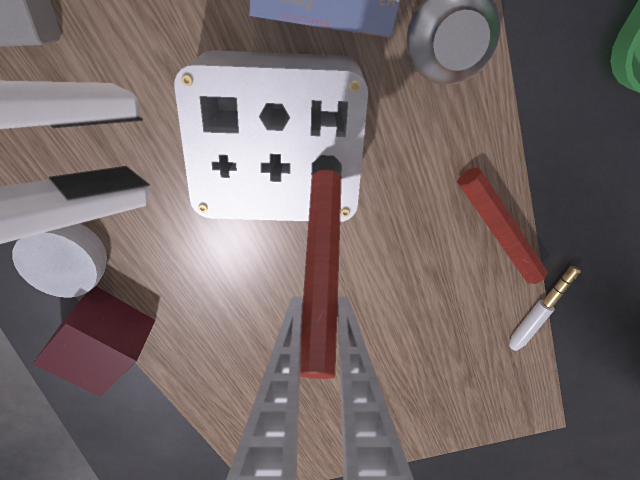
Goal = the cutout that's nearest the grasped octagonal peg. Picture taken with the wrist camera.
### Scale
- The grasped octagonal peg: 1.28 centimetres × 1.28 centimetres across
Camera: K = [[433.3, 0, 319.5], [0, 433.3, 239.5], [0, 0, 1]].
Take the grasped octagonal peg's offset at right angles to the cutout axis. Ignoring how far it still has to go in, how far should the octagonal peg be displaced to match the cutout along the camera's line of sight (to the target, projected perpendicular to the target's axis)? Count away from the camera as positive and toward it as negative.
-1 mm
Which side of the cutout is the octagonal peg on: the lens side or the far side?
the far side
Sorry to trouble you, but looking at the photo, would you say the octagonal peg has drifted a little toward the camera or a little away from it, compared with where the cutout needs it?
away
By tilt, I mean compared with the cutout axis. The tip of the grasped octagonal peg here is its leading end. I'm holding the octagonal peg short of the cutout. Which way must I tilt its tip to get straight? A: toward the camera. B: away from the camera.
B
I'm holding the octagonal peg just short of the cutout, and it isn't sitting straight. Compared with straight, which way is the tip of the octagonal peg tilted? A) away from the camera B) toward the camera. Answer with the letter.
B
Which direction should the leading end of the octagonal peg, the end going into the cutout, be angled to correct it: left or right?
left
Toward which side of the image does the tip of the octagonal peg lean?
Right
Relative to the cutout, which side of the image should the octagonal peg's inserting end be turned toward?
Left
